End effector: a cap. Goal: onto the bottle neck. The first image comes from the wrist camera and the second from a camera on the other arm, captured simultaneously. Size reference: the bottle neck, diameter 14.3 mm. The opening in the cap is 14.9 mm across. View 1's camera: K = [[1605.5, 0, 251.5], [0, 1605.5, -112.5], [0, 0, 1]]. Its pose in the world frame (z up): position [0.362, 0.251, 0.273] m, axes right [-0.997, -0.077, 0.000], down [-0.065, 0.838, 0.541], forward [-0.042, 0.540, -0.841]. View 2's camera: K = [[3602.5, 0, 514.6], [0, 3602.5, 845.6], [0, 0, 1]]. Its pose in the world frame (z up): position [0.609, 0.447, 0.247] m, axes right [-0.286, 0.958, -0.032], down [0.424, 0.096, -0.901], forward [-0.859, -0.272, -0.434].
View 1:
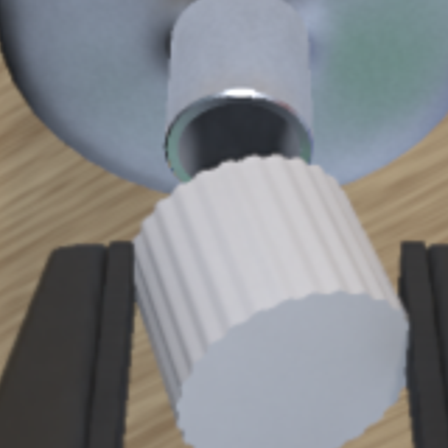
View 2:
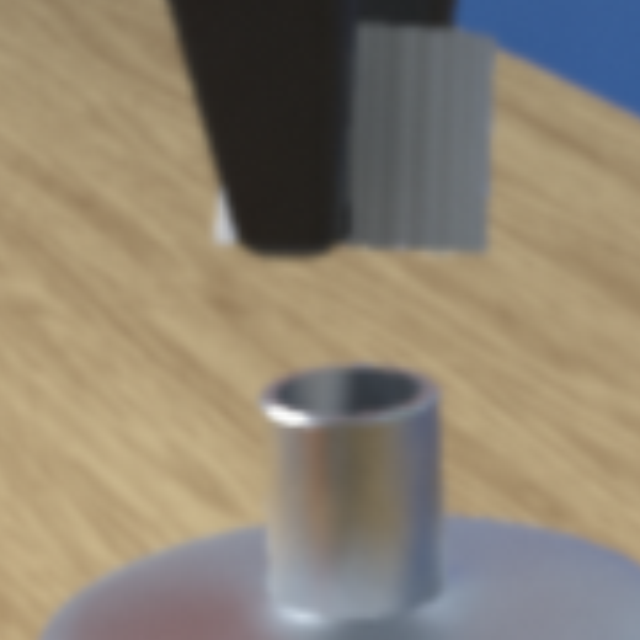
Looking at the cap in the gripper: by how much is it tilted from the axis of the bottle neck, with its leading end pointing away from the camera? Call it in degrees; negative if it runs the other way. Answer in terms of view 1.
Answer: -1
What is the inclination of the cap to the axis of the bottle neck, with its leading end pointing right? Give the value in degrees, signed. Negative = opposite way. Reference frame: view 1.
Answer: -17
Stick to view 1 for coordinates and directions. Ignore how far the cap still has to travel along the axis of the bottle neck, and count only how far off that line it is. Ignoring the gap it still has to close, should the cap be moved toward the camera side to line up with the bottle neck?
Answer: Yes
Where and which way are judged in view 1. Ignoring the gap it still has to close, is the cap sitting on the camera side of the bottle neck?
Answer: No
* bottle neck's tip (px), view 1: (239, 150)
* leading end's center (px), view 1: (240, 244)
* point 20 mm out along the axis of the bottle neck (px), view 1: (237, 310)
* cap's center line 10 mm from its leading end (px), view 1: (275, 327)
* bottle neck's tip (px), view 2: (348, 391)
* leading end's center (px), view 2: (352, 247)
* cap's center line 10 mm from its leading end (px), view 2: (357, 115)
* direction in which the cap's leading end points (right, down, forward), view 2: [-0.04, 0.99, 0.15]
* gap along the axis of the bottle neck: 11.5 mm
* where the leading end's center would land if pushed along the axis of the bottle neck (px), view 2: (359, 390)
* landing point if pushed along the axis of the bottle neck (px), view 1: (241, 156)
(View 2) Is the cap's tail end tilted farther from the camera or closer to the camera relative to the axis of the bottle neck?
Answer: farther
